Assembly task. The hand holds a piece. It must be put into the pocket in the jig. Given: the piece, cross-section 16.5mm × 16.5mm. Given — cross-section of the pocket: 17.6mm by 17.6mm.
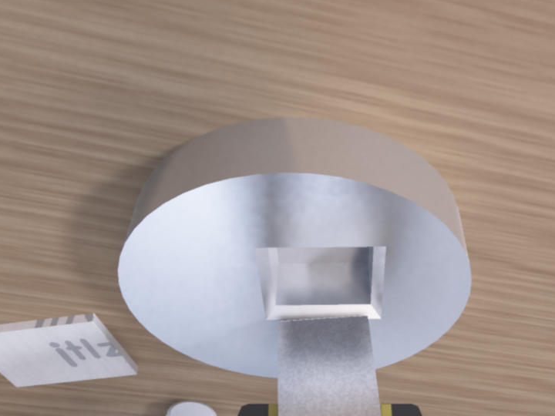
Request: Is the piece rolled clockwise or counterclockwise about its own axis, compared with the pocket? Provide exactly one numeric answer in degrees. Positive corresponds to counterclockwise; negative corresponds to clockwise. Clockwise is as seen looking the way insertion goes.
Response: -1
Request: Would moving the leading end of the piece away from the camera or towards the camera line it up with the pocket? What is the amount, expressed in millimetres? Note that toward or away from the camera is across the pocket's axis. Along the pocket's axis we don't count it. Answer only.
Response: 17.1 mm towards
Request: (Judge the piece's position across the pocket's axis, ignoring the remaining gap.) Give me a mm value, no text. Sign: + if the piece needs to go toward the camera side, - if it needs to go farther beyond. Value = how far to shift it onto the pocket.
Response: 17.1
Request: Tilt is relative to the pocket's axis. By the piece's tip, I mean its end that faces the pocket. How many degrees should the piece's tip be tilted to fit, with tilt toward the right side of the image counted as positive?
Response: 4°
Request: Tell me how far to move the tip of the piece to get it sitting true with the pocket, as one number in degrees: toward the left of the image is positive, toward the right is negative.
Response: -4°
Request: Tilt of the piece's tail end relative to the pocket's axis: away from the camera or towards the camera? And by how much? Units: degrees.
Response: 0 deg
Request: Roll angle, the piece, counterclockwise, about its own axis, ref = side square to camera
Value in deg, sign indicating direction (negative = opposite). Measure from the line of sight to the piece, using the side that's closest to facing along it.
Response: -2
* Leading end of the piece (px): (322,341)
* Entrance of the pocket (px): (321,285)
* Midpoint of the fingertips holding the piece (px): (329,409)
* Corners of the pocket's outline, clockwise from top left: (266,254), (374,253), (371,313), (275,314)
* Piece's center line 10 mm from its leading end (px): (326,391)
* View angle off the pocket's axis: 55 deg
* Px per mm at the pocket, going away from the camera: 3.4
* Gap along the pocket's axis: 0.8 mm
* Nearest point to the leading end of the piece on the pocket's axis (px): (321,289)
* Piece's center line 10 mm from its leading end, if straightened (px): (322,391)
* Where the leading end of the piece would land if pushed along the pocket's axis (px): (322,337)
